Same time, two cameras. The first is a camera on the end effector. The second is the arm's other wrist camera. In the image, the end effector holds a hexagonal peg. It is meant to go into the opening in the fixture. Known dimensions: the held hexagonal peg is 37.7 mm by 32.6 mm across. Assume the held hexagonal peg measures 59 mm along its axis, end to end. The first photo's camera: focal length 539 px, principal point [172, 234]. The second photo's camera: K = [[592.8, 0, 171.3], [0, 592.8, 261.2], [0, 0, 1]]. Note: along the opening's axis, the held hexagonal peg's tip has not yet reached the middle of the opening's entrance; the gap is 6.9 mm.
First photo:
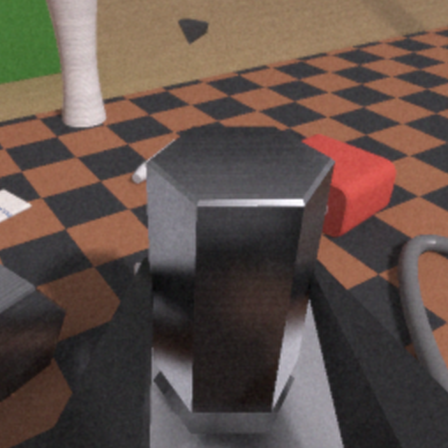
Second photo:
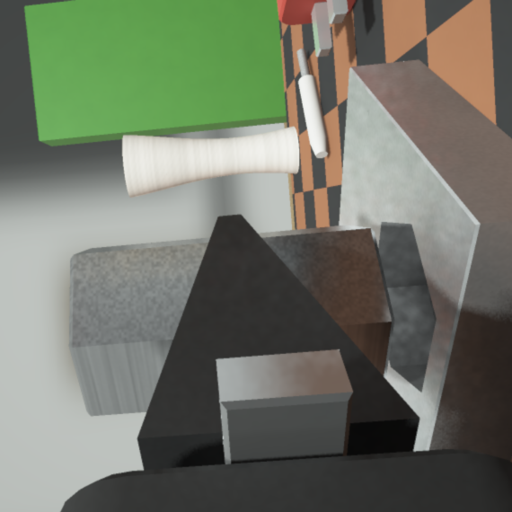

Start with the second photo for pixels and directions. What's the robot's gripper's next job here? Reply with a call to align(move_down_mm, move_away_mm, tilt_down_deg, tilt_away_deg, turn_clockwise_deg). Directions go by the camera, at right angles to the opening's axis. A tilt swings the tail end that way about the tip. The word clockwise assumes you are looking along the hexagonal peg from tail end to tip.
align(0.1, 0.0, 0, 0, 0)
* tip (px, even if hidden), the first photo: [225, 361]
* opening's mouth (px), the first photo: [223, 379]
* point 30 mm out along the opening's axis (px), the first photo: [229, 295]
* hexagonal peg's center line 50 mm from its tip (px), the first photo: [237, 197]
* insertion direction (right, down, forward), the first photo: [0.01, 0.82, 0.57]
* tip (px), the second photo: [366, 303]
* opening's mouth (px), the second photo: [400, 301]
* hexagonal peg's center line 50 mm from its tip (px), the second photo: [129, 323]
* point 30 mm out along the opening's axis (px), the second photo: [255, 313]
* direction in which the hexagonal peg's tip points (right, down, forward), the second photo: [0.99, -0.09, -0.05]
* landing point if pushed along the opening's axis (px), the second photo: [400, 301]
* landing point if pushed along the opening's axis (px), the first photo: [224, 379]
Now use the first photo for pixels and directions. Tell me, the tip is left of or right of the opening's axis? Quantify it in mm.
right, 0.1 mm
